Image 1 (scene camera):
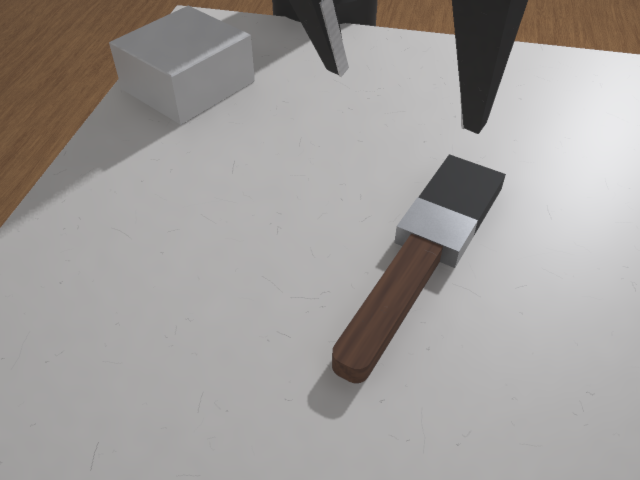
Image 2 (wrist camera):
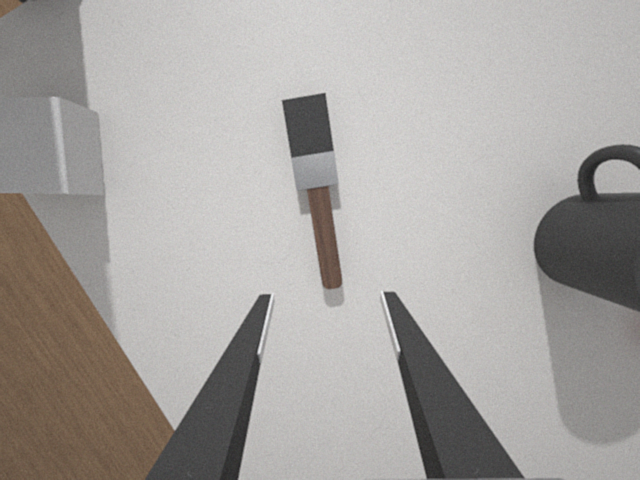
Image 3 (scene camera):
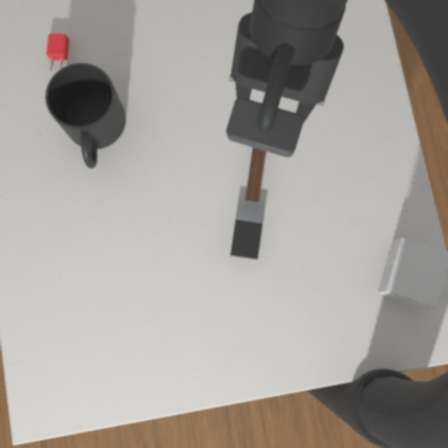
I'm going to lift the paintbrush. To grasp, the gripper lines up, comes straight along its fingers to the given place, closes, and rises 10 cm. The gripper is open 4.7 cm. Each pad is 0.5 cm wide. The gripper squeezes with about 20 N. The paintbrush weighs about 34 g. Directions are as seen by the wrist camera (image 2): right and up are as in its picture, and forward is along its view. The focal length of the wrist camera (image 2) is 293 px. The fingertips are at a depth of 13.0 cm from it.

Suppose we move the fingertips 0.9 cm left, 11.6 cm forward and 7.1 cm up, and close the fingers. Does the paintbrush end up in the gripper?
Yes.
